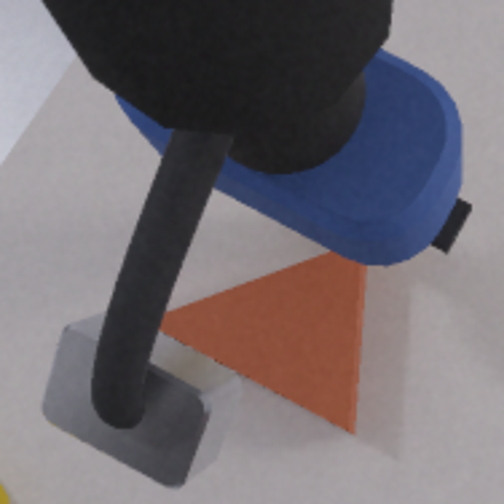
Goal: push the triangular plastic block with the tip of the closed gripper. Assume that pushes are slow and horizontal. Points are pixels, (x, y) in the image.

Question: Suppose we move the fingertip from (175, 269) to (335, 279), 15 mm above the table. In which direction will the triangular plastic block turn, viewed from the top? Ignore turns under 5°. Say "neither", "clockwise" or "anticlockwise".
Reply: clockwise
